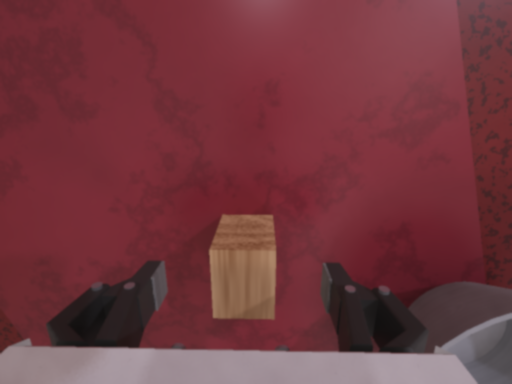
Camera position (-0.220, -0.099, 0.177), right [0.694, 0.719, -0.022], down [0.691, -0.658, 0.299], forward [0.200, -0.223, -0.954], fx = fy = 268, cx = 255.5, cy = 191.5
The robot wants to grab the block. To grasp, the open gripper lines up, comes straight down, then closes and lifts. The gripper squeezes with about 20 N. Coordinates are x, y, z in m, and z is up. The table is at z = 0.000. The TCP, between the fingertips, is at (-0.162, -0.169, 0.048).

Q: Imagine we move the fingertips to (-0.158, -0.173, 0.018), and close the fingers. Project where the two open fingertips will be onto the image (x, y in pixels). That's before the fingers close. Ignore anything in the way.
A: (182, 255) and (311, 257)

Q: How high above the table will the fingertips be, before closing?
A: 0.018 m

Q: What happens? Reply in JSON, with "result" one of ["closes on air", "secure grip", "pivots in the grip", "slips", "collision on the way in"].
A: {"result": "secure grip"}
